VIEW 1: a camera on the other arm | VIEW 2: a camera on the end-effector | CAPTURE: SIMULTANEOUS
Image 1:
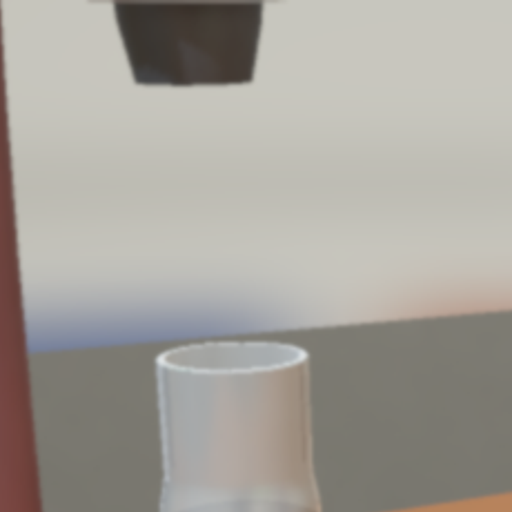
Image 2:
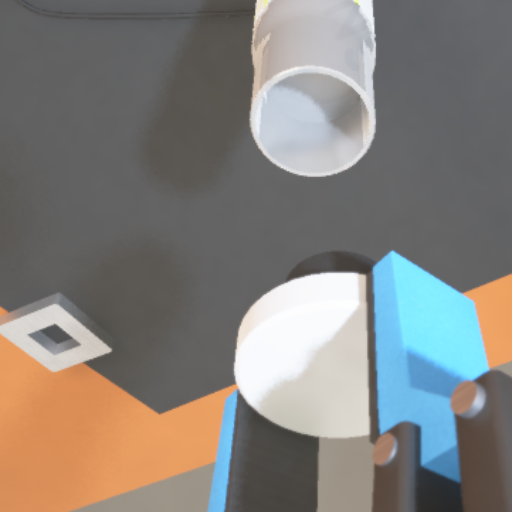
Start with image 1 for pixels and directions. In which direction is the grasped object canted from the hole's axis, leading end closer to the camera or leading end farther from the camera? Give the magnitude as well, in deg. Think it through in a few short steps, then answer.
If it were straight, the grasped object would be seen about 90° from end-on
It's seen about 87° from end-on
Its back end leans 90 - 87 = 3° closer to the camera, so its leading end points farther from the camera
=> farther, 3°
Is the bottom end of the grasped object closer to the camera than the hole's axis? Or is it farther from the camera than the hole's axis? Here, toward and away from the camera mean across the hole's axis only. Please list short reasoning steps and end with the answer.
Image 1: leading end at [194, 82], hole at [232, 356]
Image 2: leading end at [338, 293], hole at [313, 126]
Let g be the gap along the axis, d the offset away from image 1's camera, and s the offset to the right in image 1
s ≈ -4.8 mm
In image 1 it looks 55.7 mm out along the axis: 0.98 g + 0.19 d = 55.7
In image 2 it looks 34.2 mm out along the axis: 0.56 g + 0.8 d + 0.21 s = 34.2
Solving: g = 55.9 mm, d = 4.9 mm
=> farther
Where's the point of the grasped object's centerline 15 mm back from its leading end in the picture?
[188, 3]
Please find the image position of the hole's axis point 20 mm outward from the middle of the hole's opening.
[227, 262]
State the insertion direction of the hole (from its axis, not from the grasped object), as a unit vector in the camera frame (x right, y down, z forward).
[0.00, 0.95, 0.32]
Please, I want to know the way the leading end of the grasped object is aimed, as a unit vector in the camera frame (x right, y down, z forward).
[0.00, 0.93, 0.38]
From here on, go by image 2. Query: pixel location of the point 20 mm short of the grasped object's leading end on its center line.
[339, 362]
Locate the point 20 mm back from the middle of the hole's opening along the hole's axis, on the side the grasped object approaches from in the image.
[312, 174]
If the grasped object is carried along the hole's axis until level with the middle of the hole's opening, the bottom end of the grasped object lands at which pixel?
[335, 139]
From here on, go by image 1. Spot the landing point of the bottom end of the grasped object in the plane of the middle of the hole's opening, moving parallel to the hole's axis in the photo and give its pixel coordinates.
[210, 352]
